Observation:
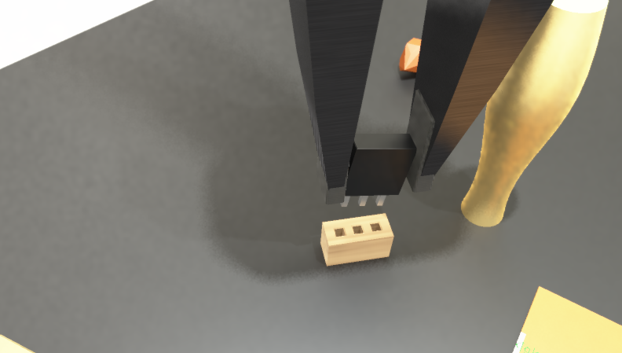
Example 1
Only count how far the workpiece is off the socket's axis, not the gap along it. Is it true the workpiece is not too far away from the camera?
No

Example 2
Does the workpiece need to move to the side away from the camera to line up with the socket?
No

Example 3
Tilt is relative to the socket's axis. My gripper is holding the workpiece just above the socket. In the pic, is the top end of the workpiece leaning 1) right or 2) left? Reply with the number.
1

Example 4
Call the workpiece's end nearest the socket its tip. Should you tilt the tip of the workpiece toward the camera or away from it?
away
